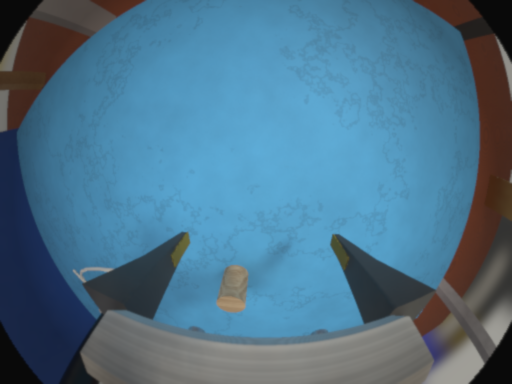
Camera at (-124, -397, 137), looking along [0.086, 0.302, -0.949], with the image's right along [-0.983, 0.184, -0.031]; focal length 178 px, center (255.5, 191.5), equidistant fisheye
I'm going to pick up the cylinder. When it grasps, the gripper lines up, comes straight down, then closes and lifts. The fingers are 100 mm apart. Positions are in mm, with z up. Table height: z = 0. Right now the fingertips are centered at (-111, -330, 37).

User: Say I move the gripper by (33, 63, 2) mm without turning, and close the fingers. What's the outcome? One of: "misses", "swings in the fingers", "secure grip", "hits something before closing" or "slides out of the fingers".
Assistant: secure grip

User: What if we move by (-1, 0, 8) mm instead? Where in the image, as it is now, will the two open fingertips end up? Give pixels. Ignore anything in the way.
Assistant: (187, 243) and (336, 245)

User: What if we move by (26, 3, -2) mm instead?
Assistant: (163, 240) and (294, 247)
